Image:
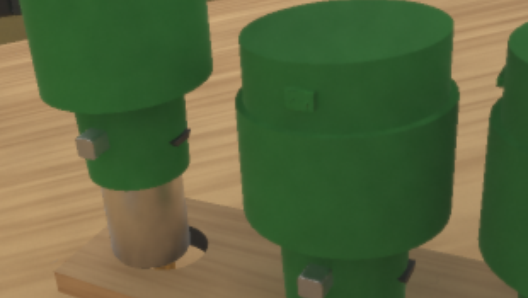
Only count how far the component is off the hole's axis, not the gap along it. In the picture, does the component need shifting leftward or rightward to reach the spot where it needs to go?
It needs shifting rightward.
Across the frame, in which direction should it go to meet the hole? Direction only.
right
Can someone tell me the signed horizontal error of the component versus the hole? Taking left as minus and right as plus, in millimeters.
-3 mm
